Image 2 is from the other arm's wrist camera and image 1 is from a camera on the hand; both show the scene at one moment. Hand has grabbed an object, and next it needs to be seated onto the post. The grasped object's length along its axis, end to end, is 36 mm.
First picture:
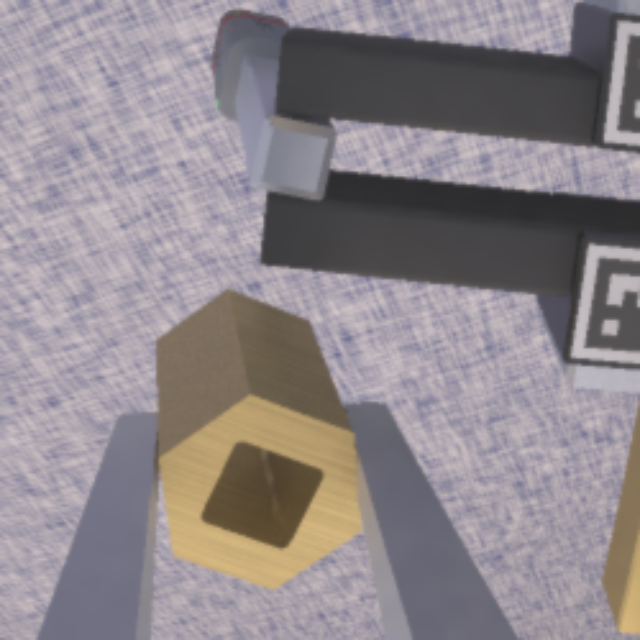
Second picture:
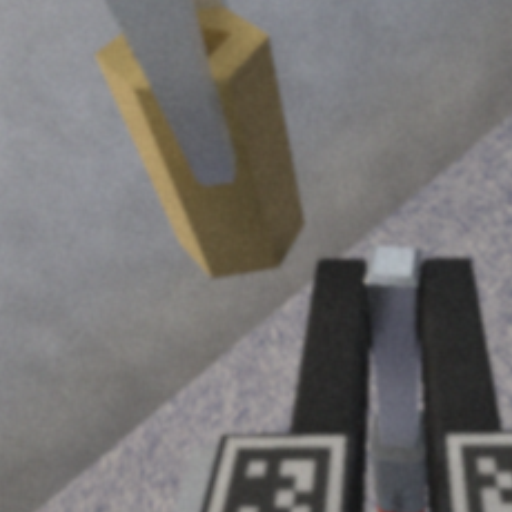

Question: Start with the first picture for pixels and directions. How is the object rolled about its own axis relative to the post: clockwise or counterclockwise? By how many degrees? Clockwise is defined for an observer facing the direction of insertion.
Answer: 12° clockwise

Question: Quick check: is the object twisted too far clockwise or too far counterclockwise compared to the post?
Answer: clockwise

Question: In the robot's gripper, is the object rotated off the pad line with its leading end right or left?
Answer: left

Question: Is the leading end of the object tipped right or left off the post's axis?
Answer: left

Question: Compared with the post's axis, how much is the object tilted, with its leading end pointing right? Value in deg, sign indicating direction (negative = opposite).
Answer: -2

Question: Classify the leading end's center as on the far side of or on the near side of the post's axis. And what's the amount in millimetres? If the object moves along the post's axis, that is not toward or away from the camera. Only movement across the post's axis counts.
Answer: 25 mm to the far side

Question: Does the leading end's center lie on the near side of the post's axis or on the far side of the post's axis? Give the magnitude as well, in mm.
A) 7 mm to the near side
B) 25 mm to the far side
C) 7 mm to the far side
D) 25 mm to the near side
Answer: B
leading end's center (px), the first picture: (237, 370)
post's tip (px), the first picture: (294, 160)
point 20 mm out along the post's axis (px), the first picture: (308, 196)
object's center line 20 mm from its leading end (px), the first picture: (249, 433)
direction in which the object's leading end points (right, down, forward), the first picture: [-0.06, -0.17, 0.98]
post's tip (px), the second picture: (394, 261)
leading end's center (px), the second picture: (243, 235)
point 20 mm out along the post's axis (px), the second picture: (390, 171)
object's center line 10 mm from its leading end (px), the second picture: (230, 193)
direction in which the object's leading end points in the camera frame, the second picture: [0.01, 0.63, 0.78]
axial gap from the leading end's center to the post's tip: 3 mm
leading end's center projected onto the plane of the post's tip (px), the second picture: (247, 245)
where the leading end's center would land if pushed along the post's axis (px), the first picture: (236, 363)
